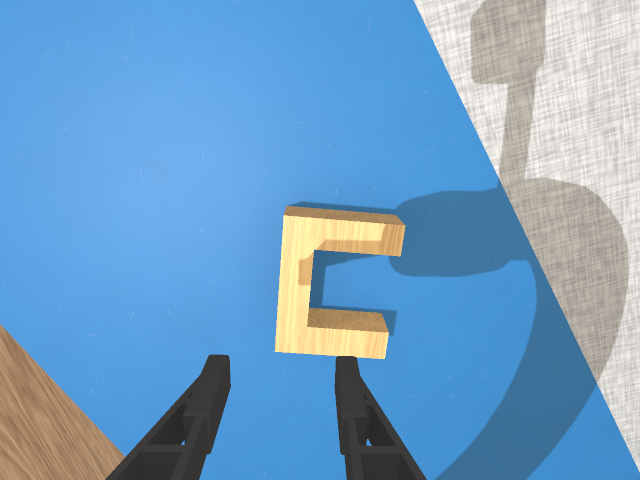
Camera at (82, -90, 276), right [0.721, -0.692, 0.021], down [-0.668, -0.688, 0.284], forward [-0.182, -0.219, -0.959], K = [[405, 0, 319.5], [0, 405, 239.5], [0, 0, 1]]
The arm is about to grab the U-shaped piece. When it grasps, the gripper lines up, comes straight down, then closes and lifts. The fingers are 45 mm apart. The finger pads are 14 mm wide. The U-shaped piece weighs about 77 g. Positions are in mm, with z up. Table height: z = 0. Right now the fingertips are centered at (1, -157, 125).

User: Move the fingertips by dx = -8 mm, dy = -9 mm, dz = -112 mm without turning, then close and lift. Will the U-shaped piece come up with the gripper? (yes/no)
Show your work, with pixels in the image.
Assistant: Open fingertips: (262, 292) and (326, 293)
Their height above the table: 13 mm
Way in: clear.
The fingers overlap it by 17 mm from their tips.
Width at the pads: 21 mm
Once gripped, the pads press on it head-on.
Weight: about 77 g
Center of mass: (325, 282), 23 mm horizontally from the middle of where it's gripped
The pads can hold that.
Answer: yes
